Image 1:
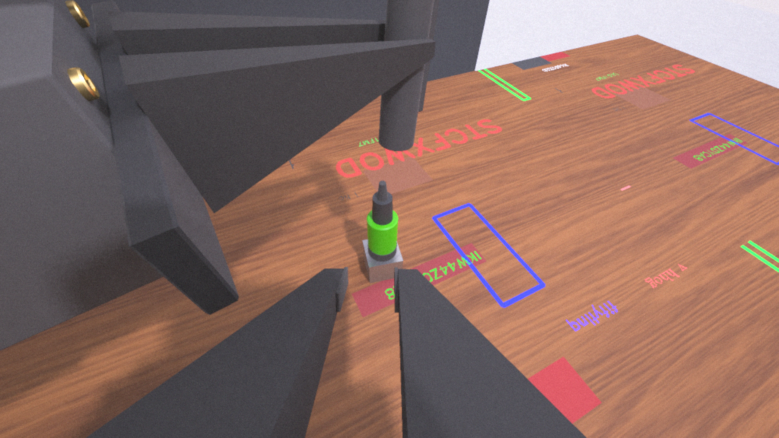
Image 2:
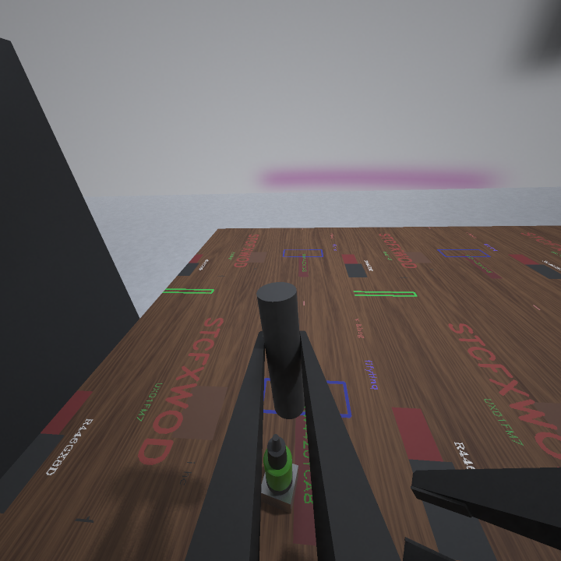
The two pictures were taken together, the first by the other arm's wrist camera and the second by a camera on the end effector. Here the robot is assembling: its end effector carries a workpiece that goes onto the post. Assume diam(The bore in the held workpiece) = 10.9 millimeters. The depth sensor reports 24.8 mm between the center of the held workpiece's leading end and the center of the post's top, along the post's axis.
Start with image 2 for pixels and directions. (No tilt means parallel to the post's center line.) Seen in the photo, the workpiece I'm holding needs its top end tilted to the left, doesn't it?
No

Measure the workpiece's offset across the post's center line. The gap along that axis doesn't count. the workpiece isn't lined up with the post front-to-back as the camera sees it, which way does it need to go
forward, toward the camera

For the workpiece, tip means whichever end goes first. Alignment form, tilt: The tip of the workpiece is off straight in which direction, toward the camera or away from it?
The tip is off straight by 6° toward the camera.

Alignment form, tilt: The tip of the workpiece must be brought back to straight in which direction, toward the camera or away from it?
The tip must be brought back 6° away from the camera.
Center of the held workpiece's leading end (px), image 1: (395, 142)
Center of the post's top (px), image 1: (382, 182)
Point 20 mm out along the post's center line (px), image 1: (382, 144)
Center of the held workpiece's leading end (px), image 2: (289, 404)
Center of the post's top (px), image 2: (275, 437)
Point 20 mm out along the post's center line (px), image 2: (273, 414)
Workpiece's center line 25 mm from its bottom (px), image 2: (284, 361)
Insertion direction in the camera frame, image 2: [0.04, 0.85, 0.53]
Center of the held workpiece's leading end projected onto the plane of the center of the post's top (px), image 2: (290, 433)
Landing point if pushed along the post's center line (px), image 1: (394, 191)
